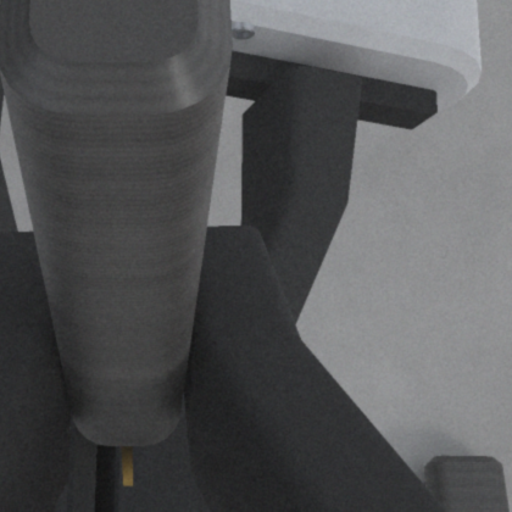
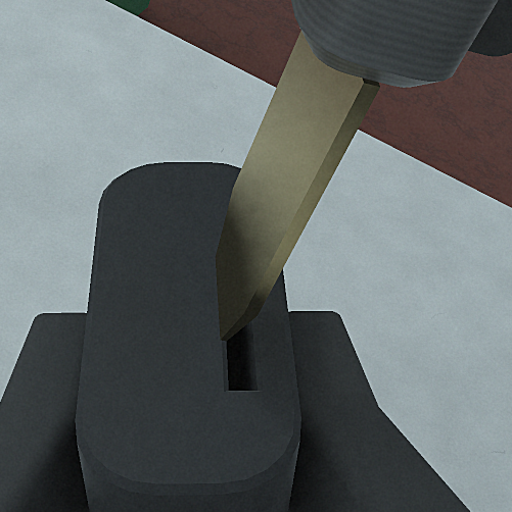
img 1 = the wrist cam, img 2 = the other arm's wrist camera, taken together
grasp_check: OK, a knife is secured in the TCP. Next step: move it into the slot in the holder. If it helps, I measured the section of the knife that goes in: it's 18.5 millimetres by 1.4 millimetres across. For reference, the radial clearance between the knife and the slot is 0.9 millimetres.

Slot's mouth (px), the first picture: [107, 447]
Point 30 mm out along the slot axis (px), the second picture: [252, 94]
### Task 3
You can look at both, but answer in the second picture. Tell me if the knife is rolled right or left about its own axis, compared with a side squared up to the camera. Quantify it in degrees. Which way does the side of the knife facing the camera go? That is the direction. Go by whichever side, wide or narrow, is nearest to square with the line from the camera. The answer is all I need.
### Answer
21° right
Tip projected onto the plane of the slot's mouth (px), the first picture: [121, 442]
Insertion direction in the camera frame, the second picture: [0.00, 0.70, 0.71]
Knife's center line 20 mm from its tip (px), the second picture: [286, 159]
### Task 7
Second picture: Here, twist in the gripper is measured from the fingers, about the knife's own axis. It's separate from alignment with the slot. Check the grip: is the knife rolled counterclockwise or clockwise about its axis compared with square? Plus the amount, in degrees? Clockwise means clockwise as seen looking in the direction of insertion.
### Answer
2° clockwise
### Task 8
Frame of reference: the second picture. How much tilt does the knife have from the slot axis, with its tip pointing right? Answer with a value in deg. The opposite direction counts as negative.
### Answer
-17
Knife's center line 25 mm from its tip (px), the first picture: [127, 387]
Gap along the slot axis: 4.5 mm
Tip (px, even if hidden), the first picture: [128, 435]
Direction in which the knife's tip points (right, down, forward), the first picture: [0.00, 0.49, 0.87]
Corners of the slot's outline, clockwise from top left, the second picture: [222, 255], [247, 255], [257, 387], [228, 387]
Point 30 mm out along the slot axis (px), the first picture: [166, 397]
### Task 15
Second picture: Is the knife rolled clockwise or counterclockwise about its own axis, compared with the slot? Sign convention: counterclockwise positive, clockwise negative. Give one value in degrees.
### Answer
+1
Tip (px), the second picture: [220, 297]
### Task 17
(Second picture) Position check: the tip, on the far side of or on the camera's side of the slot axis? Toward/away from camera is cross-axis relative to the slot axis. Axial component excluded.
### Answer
Camera's side
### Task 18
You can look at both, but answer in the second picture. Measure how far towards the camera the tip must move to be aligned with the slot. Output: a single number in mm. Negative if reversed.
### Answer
-1.2
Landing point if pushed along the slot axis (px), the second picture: [219, 323]
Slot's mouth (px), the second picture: [238, 316]
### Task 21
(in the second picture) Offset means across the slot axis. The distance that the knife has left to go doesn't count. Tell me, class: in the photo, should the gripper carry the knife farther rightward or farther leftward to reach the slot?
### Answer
It should carry it farther rightward.
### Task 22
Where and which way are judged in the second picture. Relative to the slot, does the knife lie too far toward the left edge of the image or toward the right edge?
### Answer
It lies too far toward the left edge.
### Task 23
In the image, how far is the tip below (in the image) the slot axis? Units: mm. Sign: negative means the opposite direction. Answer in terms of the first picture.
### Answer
-1.0
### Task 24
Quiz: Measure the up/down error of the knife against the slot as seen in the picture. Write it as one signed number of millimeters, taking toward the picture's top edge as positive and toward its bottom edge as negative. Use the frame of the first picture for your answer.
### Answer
+1.0 mm
